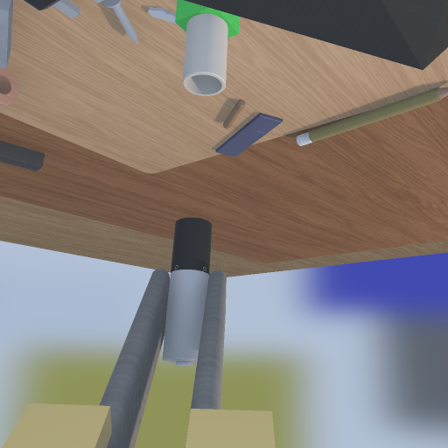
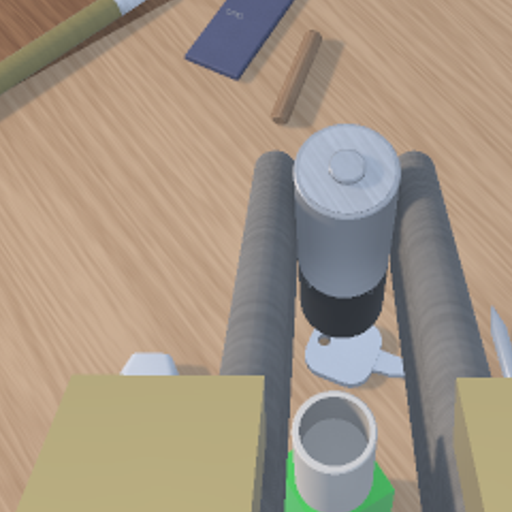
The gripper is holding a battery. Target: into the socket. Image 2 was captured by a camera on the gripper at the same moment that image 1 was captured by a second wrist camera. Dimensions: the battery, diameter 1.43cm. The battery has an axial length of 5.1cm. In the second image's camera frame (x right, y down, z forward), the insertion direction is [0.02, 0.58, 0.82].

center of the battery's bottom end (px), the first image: (193, 223)
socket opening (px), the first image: (204, 84)
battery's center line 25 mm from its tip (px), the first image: (188, 287)
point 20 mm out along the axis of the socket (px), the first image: (201, 126)
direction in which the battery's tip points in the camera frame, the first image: [0.03, -0.89, 0.45]
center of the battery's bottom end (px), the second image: (341, 299)
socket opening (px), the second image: (334, 430)
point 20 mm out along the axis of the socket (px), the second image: (334, 396)
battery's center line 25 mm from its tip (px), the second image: (344, 242)
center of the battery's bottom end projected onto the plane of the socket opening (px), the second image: (338, 426)
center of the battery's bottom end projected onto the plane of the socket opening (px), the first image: (202, 86)

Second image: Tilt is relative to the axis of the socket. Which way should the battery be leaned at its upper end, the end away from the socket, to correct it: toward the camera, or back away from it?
Back away from it

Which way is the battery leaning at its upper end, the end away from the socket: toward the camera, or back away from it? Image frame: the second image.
Toward the camera

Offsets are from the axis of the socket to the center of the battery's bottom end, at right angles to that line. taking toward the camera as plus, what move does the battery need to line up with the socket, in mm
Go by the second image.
+1.0 mm

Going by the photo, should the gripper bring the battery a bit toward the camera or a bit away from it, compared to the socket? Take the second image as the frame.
A bit toward the camera, 1.0 mm.

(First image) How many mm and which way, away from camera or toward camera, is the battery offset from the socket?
1.1 mm away from the camera.

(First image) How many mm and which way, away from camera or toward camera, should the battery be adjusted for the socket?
1.1 mm toward the camera.
